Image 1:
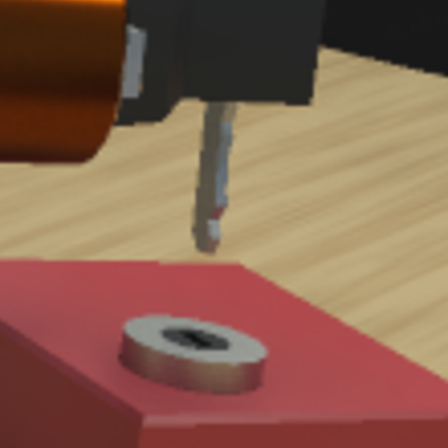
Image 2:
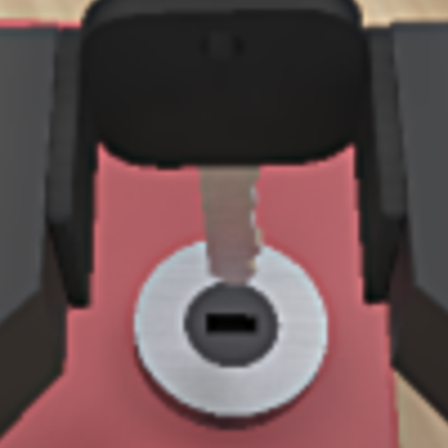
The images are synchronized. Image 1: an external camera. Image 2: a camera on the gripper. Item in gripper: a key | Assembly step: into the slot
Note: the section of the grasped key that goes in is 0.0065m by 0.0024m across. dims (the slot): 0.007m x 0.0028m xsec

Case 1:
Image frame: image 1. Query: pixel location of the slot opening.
(195, 339)
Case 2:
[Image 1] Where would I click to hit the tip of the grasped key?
(206, 252)
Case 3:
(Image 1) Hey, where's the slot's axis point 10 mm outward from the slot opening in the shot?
(205, 283)
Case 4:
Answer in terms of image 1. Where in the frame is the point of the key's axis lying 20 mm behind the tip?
(219, 133)
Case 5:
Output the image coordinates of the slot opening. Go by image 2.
(231, 324)
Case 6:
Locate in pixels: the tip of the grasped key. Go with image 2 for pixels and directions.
(237, 276)
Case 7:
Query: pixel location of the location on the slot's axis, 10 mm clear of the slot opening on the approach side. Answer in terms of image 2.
(238, 291)
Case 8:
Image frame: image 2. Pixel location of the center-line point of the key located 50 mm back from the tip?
(220, 19)
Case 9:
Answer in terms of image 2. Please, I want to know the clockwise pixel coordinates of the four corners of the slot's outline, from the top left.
(205, 313), (257, 315), (258, 334), (205, 333)
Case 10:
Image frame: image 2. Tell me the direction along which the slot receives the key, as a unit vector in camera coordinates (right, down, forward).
[-0.08, 0.51, 0.86]
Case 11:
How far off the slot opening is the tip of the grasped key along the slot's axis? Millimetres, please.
15.2 mm
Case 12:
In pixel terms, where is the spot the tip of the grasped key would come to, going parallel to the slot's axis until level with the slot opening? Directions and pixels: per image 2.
(226, 328)
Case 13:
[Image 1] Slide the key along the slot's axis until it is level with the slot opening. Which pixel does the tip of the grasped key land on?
(190, 338)
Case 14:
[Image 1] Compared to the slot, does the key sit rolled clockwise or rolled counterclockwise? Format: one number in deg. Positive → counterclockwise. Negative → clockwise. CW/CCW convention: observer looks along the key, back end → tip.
0
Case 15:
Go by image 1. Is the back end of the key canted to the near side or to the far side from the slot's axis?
Far side
